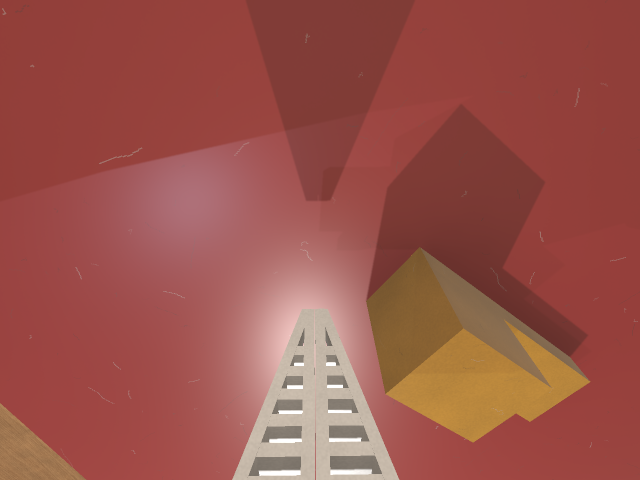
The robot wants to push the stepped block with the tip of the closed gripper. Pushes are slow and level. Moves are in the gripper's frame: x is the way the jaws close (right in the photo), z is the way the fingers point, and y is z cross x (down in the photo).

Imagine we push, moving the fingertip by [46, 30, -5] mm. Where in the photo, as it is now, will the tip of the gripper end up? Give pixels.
[430, 374]

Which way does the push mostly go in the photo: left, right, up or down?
right

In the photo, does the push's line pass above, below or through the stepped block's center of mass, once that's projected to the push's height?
Below it

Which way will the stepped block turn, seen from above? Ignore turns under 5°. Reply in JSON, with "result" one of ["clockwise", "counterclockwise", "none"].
{"result": "counterclockwise"}

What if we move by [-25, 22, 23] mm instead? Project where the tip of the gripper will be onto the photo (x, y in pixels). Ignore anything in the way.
[258, 309]

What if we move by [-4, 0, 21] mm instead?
[304, 275]

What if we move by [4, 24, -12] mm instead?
[326, 384]

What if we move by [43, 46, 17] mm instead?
[406, 352]

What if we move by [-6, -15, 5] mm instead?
[298, 273]

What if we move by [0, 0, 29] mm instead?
[314, 262]
